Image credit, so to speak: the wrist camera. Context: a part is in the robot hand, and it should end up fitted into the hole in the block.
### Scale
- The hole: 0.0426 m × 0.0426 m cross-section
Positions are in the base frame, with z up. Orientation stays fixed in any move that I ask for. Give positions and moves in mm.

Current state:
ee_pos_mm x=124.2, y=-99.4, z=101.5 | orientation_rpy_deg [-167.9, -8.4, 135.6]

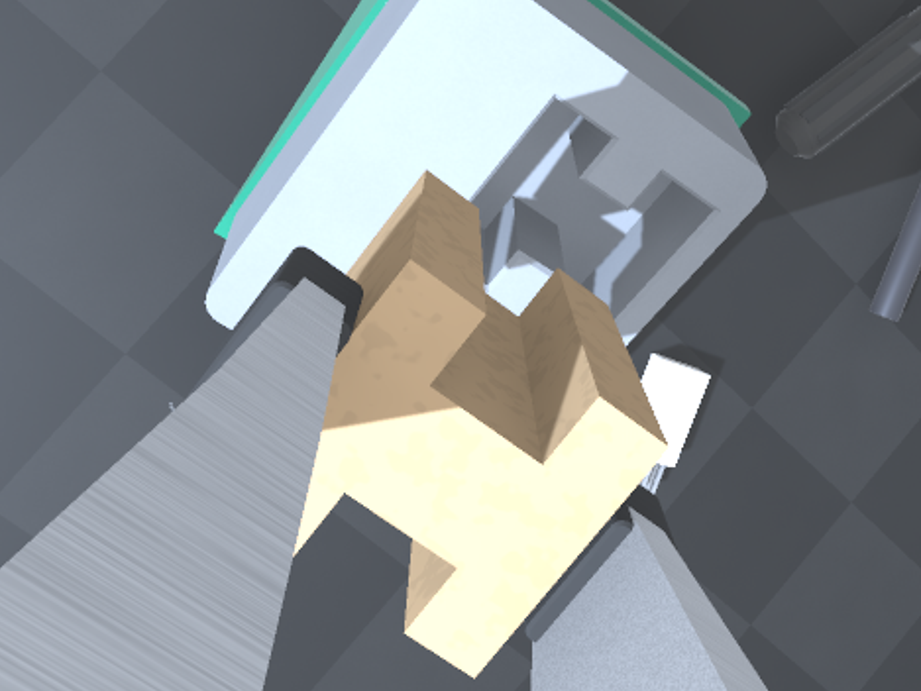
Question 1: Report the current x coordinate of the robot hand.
124.2
